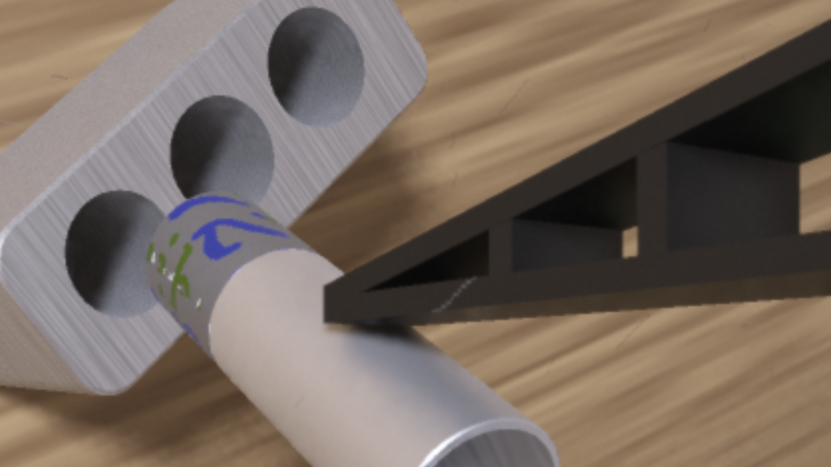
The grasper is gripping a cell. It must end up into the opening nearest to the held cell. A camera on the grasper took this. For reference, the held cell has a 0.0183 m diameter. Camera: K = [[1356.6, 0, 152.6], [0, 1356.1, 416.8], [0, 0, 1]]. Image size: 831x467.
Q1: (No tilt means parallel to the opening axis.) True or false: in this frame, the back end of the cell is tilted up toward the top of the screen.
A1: False

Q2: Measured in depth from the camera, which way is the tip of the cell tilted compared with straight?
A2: Away from the camera

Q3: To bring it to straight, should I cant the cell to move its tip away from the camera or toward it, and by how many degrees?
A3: Tip toward the camera, 7.8°

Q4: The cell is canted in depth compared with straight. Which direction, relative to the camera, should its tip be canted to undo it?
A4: Toward the camera

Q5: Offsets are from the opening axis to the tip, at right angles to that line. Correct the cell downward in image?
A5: No

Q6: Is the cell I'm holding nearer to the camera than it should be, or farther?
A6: It's nearer than it should be.
